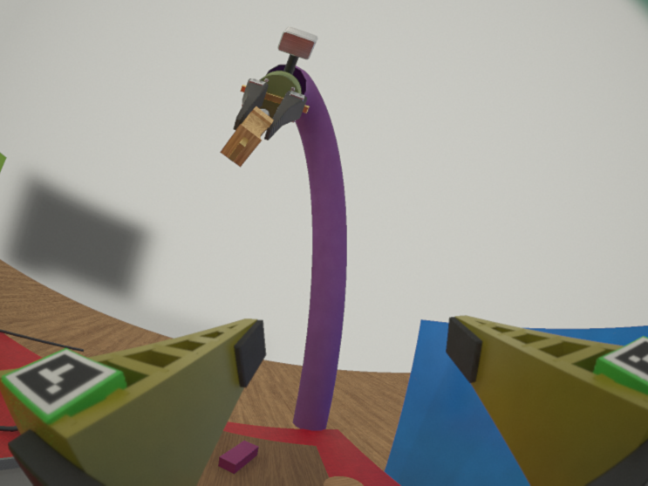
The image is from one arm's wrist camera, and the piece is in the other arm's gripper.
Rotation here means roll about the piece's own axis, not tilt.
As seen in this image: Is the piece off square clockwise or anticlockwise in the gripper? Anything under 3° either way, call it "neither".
clockwise

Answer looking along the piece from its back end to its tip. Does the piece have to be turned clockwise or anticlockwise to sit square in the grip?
clockwise

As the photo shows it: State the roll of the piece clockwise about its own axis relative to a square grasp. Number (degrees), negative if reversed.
20.9
